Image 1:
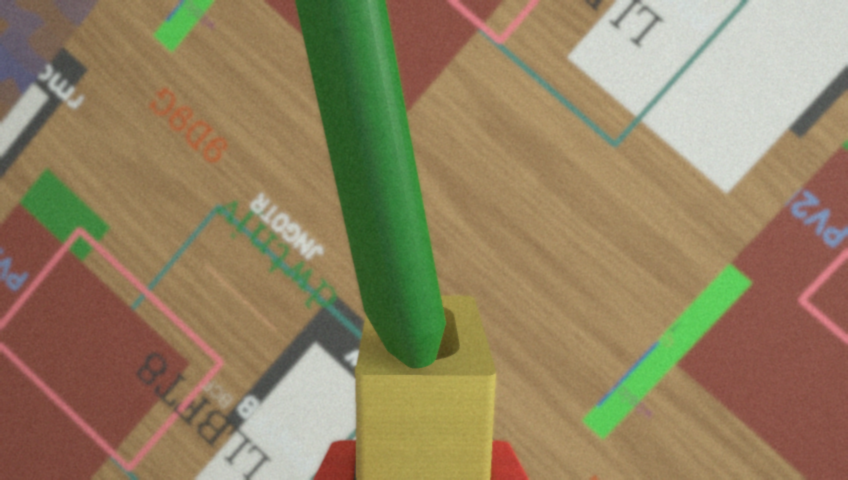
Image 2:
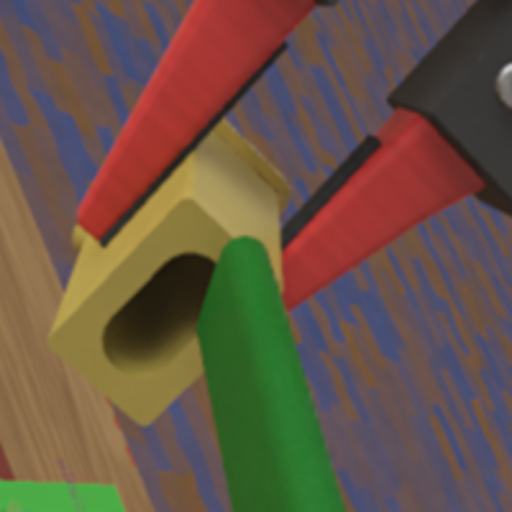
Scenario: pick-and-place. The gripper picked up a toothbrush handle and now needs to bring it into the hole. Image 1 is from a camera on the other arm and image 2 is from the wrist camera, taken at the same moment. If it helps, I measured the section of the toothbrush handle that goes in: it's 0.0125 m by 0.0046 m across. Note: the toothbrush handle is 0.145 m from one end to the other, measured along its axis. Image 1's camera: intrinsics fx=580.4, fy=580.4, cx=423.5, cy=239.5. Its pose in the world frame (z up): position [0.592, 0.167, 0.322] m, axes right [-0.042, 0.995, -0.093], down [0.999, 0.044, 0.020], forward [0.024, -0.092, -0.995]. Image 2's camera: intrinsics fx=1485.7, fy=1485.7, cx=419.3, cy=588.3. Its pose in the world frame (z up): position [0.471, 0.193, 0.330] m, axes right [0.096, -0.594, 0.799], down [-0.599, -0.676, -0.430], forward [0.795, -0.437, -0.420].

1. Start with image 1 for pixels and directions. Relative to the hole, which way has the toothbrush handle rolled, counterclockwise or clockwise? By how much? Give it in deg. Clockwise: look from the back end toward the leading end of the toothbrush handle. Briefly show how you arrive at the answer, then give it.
Across its leading end, its midline runs from (397, 358) to (422, 348)
Matched to the hole, that would run from (396, 356) to (424, 351)
So it's rolled about 26° counterclockwise
=> counterclockwise, 26°
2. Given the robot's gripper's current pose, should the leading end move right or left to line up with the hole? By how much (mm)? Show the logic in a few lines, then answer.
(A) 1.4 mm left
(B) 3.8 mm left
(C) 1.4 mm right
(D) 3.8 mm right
Leading end at (410, 353), hole at (423, 328)
Gap along the axis ≈ 0.6 mm
Pushed straight in, it lands at (410, 359)
Its miss has a component of 13.1 px left
Scale that way ≈ 9.64 px/mm
Offset = 13.1 / 9.64 = 1.4 mm
=> C
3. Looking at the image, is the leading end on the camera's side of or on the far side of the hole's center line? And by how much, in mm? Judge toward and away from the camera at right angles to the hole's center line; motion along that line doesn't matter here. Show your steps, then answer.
Image 1: leading end at (410, 353), hole at (423, 328)
Image 2: leading end at (227, 276), hole at (165, 315)
Let g be the gap along the axis, d the offset away from image 1's camera, and s the offset to the right in image 1
s ≈ -1.4 mm
In image 1 it looks -2.4 mm out along the axis: 0.92 g + 0.4 d = -2.4
In image 2 it looks -5.0 mm out along the axis: 0.32 g + 0.79 d - 0.52 s = -5.0
Solving: g = 0.7 mm, d = -7.5 mm
=> camera's side, 7.5 mm
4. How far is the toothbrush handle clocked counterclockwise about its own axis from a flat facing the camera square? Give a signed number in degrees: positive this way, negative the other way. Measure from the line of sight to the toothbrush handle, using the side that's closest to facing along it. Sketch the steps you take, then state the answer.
Across its leading end, its midline runs from (397, 358) to (422, 348)
Square to the camera, that would run from (396, 356) to (424, 350)
So it's rolled about 21° counterclockwise
=> +21
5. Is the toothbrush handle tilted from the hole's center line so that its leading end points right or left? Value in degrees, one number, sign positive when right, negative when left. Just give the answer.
+12
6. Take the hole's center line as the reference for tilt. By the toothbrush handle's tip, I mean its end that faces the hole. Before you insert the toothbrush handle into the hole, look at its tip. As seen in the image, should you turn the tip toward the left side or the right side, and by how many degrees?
The left side, 12 degrees
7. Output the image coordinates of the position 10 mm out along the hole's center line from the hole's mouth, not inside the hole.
(425, 241)
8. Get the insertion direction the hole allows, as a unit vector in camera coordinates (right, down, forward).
[-0.02, 0.97, 0.26]
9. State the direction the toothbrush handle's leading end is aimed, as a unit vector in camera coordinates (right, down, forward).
[0.18, 0.96, 0.23]
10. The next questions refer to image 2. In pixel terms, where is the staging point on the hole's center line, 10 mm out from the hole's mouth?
(159, 350)
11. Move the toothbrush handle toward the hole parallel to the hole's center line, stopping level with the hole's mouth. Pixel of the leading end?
(227, 274)
